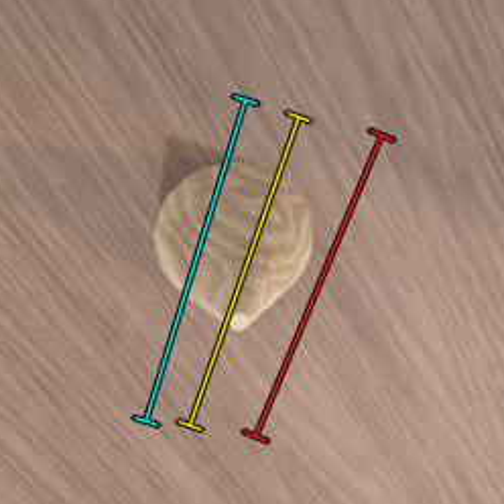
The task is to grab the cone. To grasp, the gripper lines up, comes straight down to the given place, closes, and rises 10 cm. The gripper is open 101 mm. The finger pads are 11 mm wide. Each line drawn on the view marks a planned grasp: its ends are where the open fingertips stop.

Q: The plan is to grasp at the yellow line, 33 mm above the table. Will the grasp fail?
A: No.
